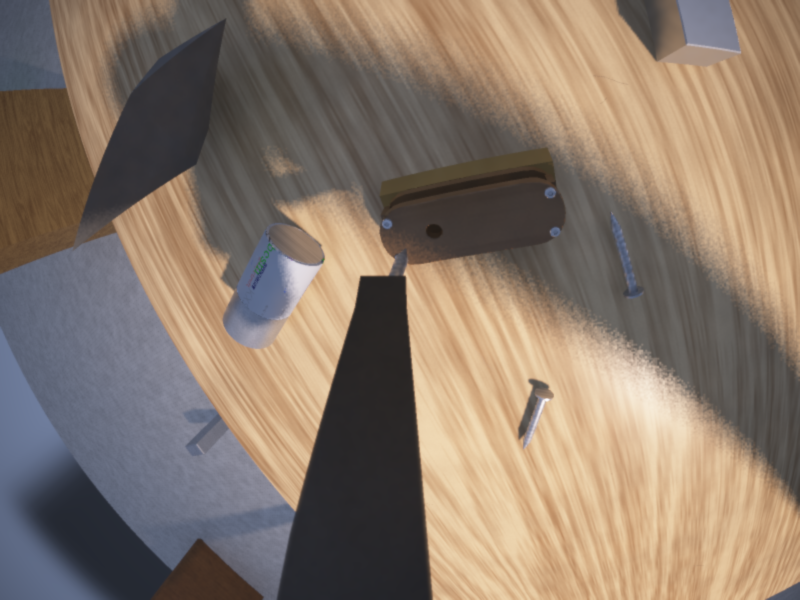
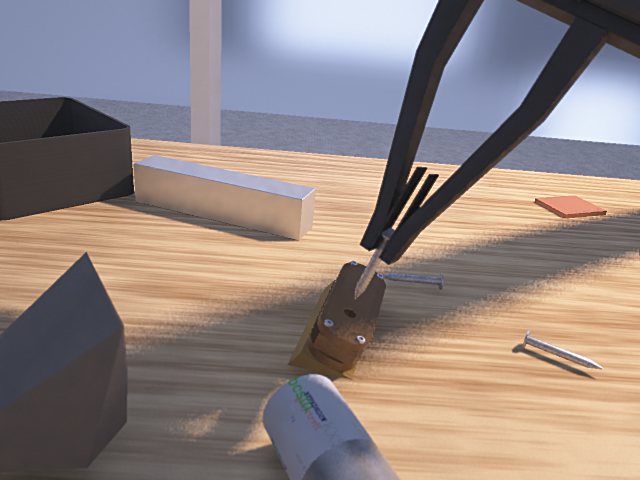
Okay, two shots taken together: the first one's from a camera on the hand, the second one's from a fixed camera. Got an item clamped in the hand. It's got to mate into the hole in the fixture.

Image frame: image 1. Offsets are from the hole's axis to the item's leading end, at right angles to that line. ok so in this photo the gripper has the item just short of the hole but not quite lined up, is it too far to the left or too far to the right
too far to the left
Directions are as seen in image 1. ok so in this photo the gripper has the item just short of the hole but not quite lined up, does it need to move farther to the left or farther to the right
farther to the right
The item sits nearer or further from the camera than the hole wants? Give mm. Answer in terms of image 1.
Further, 2.4 mm.
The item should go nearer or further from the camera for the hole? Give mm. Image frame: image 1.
Nearer, 2.4 mm.
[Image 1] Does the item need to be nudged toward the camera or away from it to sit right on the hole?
Toward it
